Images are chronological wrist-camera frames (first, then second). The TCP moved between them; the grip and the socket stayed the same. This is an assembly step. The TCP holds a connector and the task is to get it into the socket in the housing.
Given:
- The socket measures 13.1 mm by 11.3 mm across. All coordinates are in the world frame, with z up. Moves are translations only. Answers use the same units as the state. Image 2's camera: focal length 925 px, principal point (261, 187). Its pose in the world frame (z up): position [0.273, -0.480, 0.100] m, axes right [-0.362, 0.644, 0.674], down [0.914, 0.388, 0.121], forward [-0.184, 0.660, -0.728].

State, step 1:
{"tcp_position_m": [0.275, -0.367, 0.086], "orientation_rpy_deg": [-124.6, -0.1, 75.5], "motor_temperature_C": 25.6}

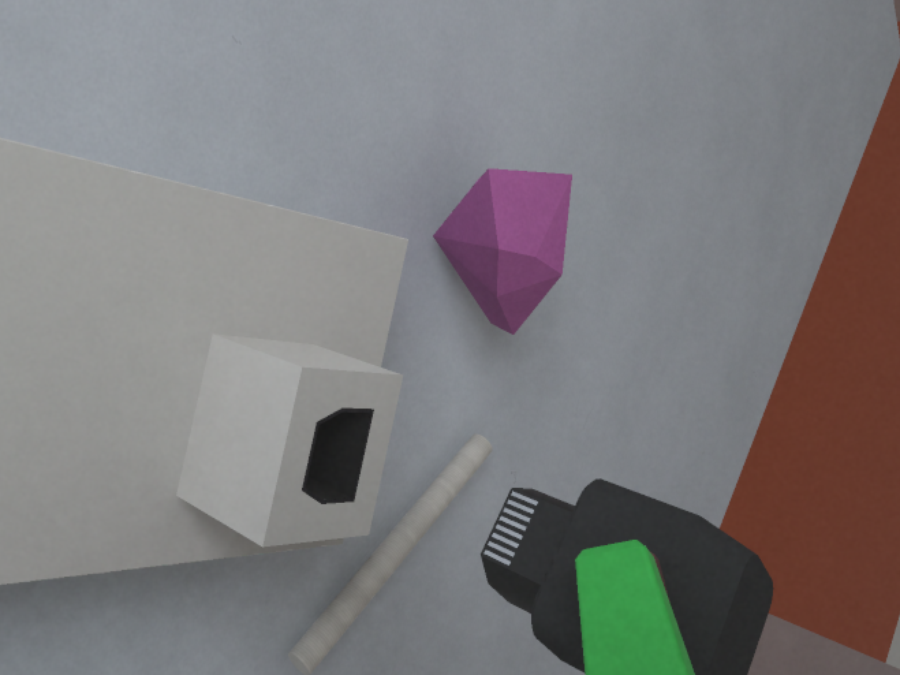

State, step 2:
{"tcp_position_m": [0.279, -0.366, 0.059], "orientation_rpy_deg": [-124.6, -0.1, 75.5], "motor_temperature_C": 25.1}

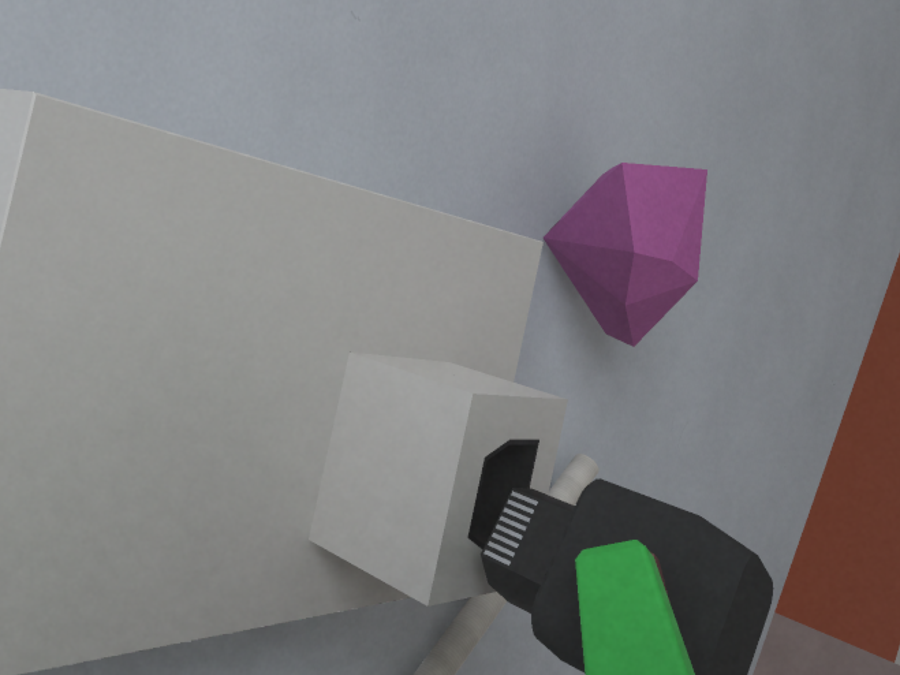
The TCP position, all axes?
[0.279, -0.366, 0.059]
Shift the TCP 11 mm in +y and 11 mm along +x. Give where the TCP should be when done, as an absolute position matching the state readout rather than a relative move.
[0.290, -0.355, 0.059]
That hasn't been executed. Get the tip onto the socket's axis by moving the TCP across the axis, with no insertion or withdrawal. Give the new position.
[0.275, -0.367, 0.059]
